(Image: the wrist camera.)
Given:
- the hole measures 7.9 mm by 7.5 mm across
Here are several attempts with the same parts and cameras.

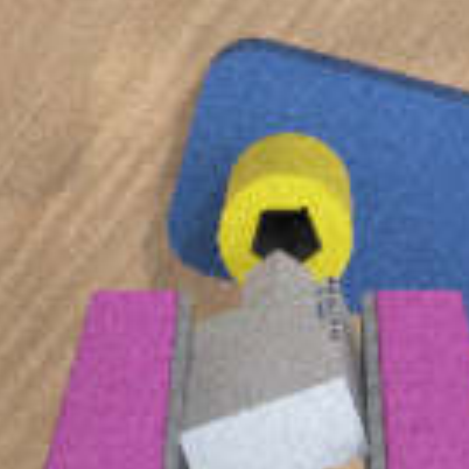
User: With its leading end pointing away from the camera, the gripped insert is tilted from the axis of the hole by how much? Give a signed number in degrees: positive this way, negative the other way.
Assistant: 3.5

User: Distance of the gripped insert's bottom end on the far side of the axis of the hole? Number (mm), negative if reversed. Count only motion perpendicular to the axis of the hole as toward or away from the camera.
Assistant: 2

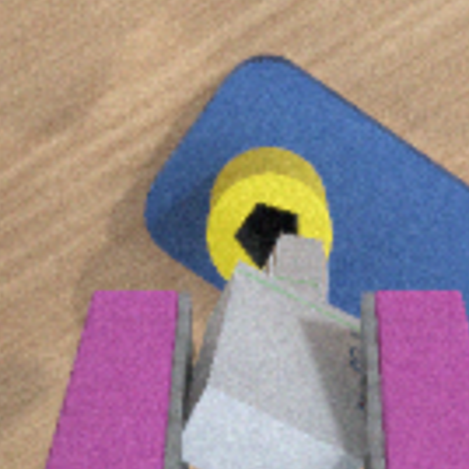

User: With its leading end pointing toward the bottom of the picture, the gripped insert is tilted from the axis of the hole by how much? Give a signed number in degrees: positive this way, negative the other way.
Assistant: -6.7

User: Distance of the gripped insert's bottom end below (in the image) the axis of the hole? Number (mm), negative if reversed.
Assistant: -2

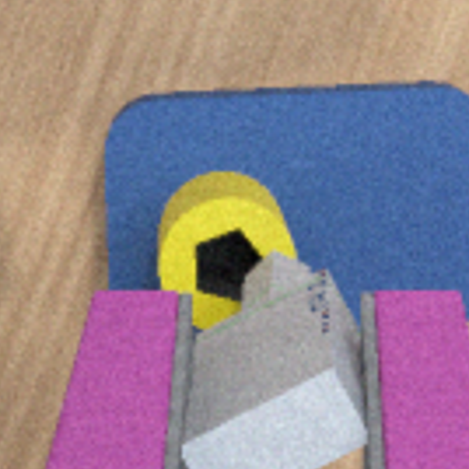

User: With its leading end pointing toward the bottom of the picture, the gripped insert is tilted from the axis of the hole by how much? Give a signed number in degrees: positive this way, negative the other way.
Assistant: -3.8

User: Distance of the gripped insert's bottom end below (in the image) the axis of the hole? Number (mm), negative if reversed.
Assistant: 1

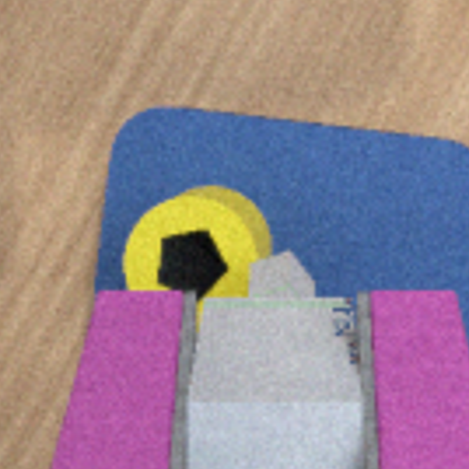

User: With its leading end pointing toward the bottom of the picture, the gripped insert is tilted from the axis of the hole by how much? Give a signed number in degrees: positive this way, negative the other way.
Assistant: -10.4

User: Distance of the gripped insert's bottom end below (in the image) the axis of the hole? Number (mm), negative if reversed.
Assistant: 1

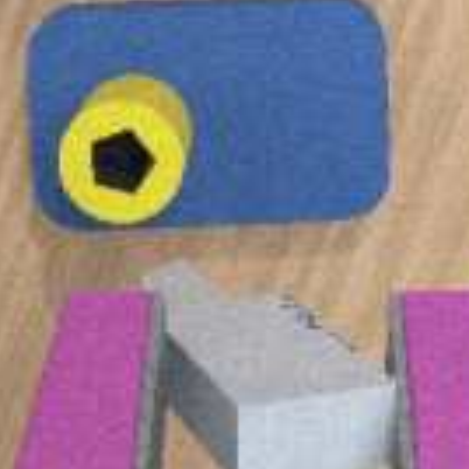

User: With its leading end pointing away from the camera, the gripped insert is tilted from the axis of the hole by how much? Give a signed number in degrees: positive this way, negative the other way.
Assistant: 7.9

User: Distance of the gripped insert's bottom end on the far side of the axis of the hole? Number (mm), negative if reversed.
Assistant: 5

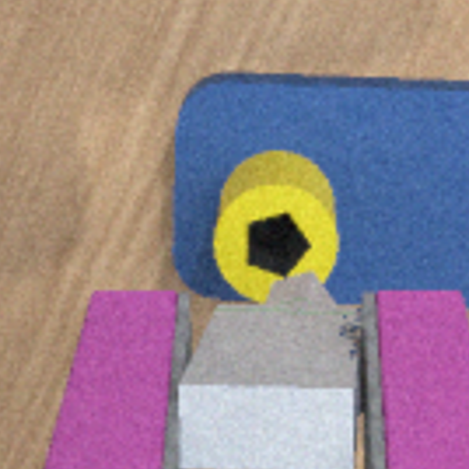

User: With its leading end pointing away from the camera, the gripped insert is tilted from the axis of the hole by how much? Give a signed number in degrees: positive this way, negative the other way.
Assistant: 5.5

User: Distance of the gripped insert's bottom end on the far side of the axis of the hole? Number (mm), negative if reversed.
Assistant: -1

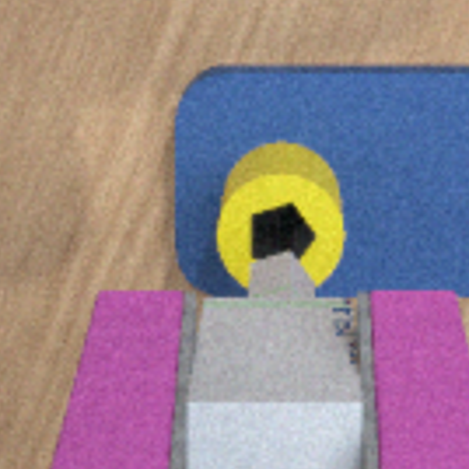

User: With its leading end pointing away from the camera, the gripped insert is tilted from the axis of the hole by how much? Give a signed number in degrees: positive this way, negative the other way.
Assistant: 0.0

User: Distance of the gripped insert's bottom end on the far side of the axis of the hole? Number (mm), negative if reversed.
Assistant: 0

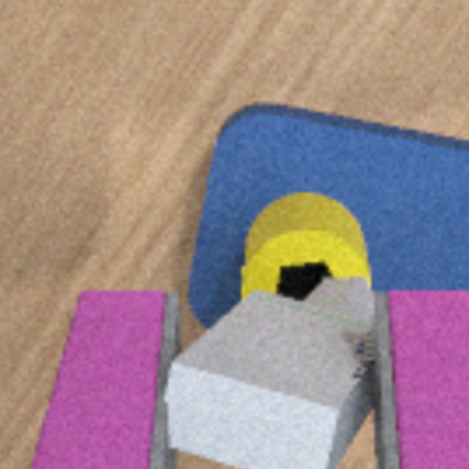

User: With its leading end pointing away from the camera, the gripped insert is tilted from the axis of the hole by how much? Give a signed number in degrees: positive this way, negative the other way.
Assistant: 6.0

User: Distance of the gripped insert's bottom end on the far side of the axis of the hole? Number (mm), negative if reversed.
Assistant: -2
